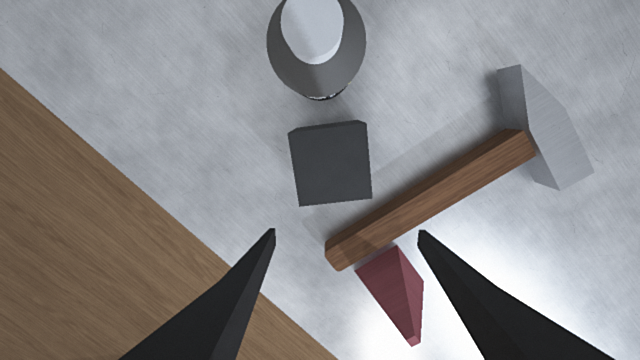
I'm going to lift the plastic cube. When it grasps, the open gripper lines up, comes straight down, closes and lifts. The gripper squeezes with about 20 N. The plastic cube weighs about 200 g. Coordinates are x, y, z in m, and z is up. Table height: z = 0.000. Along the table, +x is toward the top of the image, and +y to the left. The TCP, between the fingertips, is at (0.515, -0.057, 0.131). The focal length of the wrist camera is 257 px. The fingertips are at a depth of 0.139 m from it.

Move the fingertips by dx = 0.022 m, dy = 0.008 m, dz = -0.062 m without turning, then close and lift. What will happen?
The fingers miss it, and close on air.

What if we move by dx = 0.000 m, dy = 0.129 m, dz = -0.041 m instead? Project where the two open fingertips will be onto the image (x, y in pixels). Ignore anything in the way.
(109, 205) and (215, 206)

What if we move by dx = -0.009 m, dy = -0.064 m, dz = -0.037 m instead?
(380, 223) and (494, 224)
